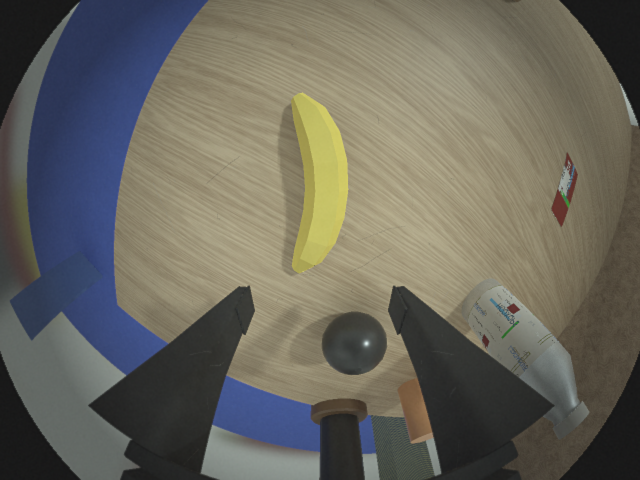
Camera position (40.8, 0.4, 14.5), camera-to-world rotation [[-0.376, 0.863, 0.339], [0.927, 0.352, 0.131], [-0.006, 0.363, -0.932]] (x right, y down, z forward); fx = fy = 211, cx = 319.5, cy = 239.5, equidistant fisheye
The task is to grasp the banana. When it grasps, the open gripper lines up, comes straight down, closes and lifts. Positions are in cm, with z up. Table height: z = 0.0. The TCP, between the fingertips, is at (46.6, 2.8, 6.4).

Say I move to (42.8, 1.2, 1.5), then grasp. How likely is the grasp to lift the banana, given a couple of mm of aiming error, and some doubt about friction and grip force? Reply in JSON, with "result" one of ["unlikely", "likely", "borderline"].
{"result": "borderline"}

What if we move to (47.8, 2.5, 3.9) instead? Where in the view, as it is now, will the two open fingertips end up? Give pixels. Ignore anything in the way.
(255, 286) and (365, 287)

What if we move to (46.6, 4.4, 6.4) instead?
(282, 309) and (414, 305)
